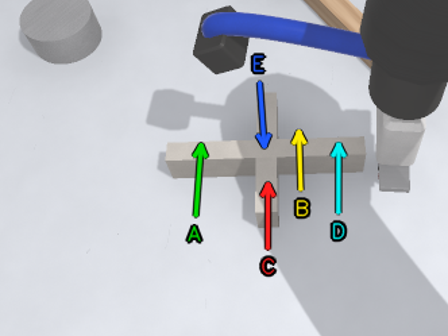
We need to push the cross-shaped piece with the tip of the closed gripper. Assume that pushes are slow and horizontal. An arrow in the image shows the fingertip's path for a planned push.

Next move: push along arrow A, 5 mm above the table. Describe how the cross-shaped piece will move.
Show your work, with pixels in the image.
The push goes from [195, 215] to [201, 145].
In the image, it goes mostly up.
The center of mass is at [267, 157]. Projected to the push's height, it's at [268, 163].
The push's line passes left of the center of mass.
Pushing up, left of the center of mass, turns it clockwise.
Answer: It slides, and turns clockwise by about 30° (seen from above).
